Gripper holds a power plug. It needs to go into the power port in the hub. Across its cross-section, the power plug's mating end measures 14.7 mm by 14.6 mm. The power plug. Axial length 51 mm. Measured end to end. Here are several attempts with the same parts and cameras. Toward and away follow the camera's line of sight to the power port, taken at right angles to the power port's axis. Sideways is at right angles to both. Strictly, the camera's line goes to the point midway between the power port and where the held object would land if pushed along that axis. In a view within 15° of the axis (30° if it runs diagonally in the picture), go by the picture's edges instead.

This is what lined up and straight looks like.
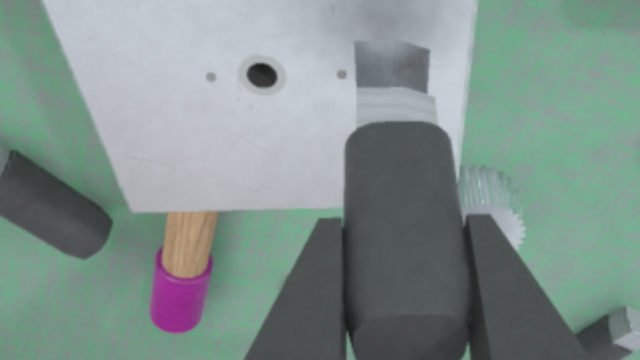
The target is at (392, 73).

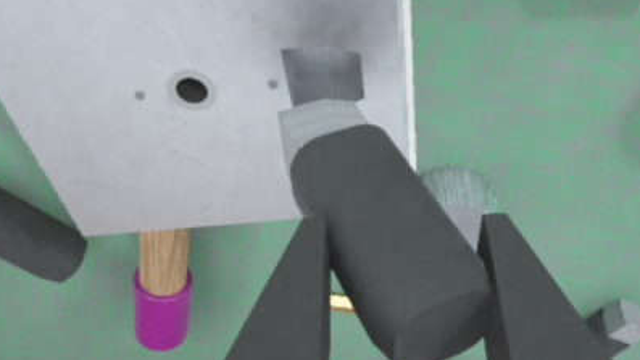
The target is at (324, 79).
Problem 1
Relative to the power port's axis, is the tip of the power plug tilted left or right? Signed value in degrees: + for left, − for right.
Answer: 21.5
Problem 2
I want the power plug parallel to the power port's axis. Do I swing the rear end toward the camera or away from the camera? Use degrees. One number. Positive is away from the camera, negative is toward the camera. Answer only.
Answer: 3.6
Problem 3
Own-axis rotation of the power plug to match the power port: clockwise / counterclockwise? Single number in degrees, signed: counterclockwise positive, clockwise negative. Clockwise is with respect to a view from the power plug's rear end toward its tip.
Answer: 3.4

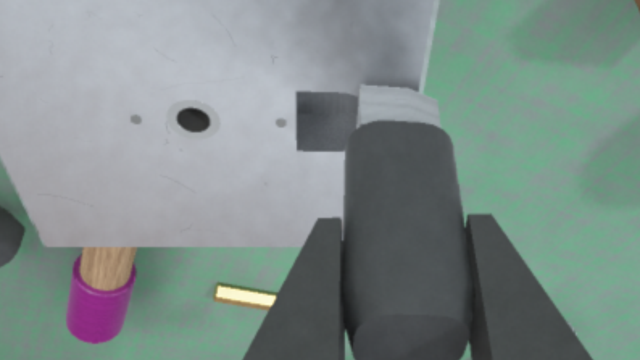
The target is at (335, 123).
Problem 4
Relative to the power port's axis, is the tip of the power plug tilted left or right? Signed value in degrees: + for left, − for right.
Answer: -2.2
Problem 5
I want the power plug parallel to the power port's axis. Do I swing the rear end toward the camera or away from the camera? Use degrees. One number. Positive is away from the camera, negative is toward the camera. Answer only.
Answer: 3.4
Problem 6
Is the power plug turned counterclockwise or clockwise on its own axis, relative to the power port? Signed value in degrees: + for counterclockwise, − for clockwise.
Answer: -0.7

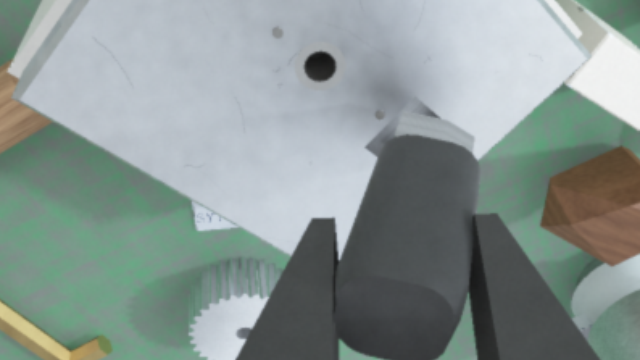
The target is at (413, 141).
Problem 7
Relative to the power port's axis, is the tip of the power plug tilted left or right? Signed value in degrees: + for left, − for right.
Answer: -17.7
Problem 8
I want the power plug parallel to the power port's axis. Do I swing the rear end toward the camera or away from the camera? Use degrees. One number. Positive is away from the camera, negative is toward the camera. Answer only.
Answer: 12.5
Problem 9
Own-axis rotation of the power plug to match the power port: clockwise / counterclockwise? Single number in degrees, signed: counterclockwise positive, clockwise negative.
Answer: -36.6

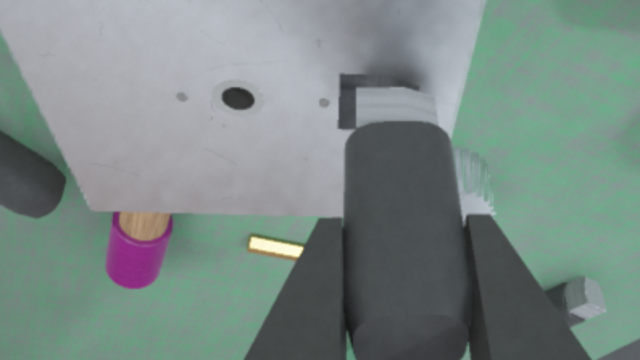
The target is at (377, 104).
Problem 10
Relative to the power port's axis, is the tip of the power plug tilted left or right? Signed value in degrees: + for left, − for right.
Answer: 0.6
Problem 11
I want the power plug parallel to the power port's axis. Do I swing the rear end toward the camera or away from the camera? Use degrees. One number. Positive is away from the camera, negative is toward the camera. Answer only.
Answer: 9.0
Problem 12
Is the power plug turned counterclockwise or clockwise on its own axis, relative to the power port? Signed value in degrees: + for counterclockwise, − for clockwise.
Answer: 4.6

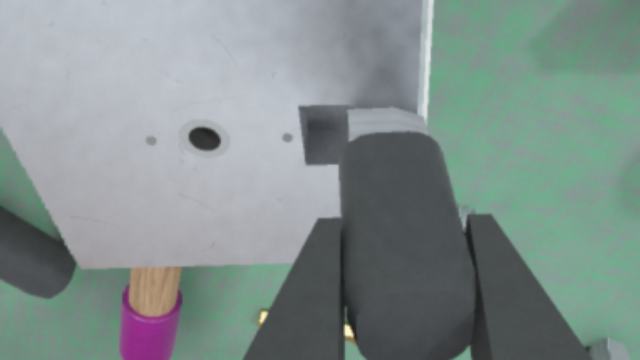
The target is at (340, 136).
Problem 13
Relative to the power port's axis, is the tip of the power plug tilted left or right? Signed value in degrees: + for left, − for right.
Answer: 2.5
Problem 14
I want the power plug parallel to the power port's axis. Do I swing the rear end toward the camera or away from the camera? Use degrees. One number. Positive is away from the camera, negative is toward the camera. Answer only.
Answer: 9.5
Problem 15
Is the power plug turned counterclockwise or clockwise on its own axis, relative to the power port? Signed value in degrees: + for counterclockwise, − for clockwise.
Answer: 0.0
